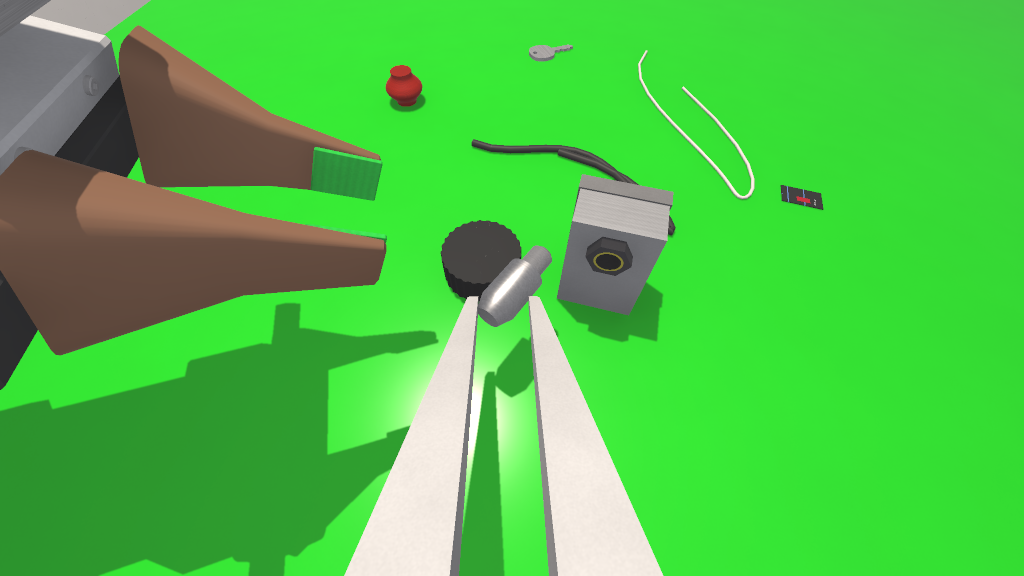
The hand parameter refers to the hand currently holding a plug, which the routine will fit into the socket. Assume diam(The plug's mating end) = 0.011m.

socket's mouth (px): (608, 262)
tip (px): (544, 252)
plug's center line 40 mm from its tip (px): (489, 315)
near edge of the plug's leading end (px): (544, 247)
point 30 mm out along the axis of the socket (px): (598, 318)
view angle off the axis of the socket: 52°
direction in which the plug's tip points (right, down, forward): [0.59, -0.67, 0.45]
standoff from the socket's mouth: 2.9 mm
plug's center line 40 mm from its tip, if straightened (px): (522, 328)
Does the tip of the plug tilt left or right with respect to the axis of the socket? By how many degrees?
right, 21°
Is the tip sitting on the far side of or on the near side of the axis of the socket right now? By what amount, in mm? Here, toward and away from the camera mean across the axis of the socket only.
near side, 0.5 mm
